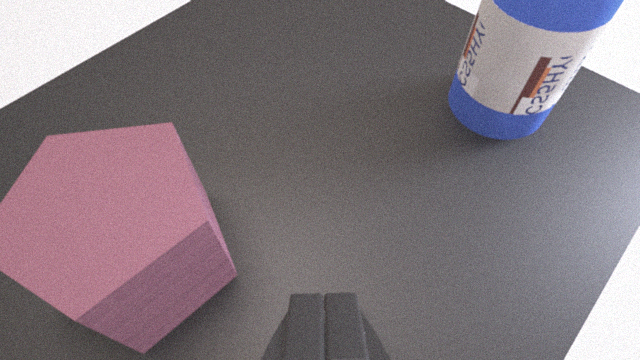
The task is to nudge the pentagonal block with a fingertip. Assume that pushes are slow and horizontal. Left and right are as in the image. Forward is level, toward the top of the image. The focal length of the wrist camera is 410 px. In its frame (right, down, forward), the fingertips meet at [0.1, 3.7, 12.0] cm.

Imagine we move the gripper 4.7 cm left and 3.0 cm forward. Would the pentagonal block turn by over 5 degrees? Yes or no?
Yes
